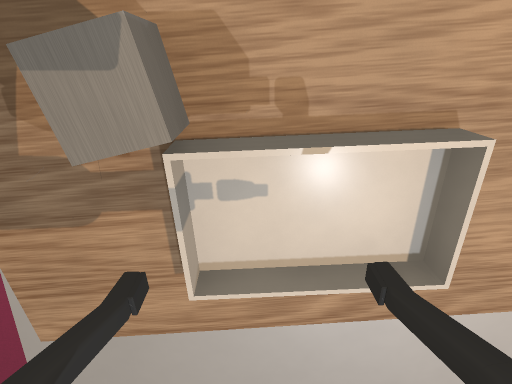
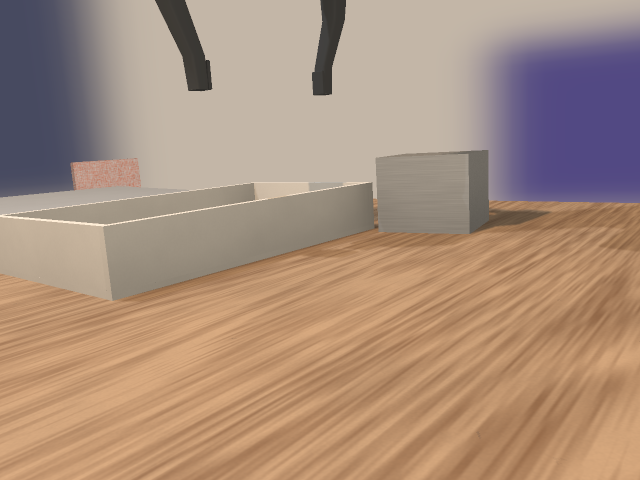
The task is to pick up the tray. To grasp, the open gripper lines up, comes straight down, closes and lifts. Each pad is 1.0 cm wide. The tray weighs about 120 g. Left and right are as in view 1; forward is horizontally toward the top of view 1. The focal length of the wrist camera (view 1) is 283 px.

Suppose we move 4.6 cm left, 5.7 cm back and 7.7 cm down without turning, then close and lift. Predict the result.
It's held firmly, and lifts cleanly.
